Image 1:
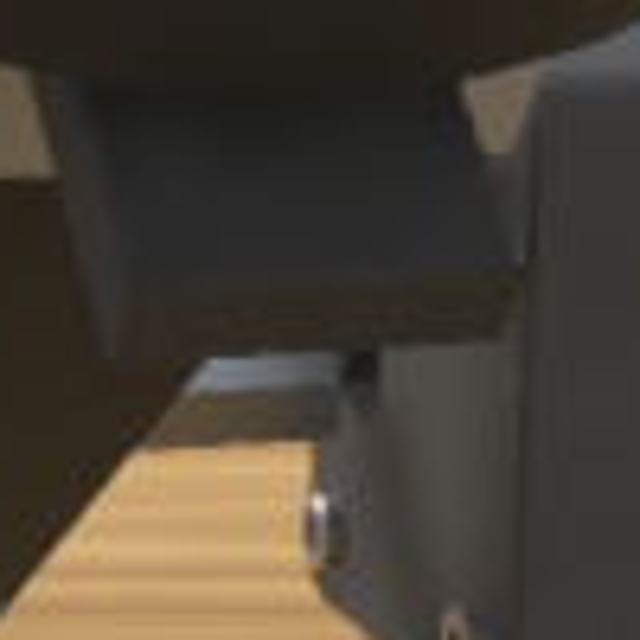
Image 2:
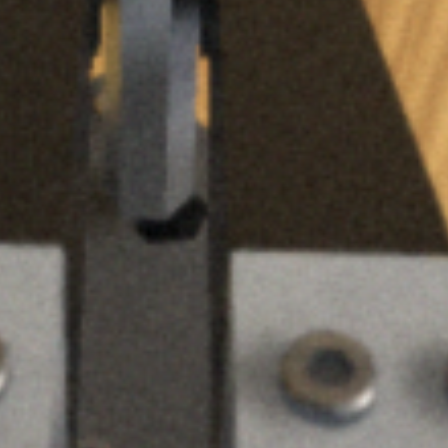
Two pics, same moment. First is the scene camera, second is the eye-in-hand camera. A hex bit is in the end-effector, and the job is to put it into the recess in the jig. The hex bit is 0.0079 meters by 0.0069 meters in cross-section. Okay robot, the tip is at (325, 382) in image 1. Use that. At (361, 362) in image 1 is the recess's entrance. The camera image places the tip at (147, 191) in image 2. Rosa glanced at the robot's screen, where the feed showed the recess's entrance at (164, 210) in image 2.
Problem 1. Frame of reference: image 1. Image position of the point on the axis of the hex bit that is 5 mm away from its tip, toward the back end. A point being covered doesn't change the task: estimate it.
(249, 387)
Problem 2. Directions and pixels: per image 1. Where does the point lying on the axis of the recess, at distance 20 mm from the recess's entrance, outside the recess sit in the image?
(51, 381)
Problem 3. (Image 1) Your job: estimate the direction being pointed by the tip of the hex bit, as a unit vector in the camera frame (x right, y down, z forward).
[0.94, -0.09, 0.32]
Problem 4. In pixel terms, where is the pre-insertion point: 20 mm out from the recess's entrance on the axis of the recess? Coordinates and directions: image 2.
(169, 51)
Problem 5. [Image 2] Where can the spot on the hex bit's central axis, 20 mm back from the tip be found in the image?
(150, 28)
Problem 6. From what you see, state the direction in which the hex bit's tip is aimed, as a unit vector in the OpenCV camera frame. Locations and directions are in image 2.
[0.00, 0.80, 0.61]
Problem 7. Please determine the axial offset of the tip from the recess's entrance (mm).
2.8 mm
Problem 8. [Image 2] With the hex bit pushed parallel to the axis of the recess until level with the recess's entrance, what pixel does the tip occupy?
(147, 212)
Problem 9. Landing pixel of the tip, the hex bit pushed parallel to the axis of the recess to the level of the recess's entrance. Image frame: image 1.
(368, 380)
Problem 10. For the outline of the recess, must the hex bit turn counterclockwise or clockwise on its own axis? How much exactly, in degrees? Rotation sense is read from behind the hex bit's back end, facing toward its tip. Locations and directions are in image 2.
Counterclockwise, 16°
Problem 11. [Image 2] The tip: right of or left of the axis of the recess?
Left
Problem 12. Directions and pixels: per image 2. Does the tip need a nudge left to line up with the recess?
No
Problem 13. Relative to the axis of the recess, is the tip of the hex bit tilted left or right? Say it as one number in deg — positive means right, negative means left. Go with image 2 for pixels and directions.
0
